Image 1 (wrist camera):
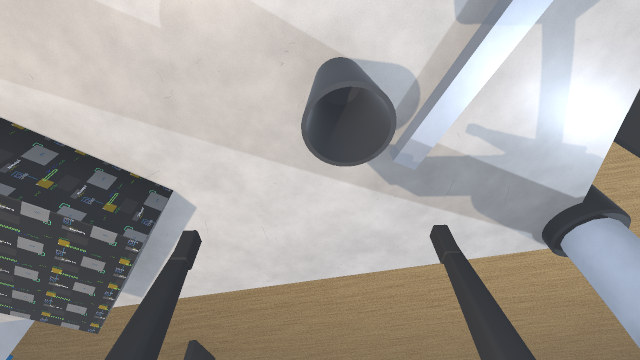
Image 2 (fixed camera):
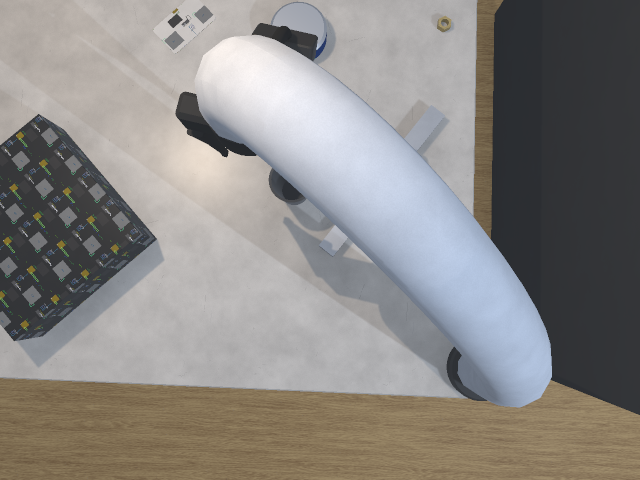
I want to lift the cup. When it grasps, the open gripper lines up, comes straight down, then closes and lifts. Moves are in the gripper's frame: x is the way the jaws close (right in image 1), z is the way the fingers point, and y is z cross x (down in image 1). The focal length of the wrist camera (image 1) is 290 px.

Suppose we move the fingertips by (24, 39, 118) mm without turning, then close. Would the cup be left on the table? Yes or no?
Yes

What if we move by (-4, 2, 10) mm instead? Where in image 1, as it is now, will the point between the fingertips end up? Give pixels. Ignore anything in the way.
(307, 220)

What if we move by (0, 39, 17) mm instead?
(316, 256)
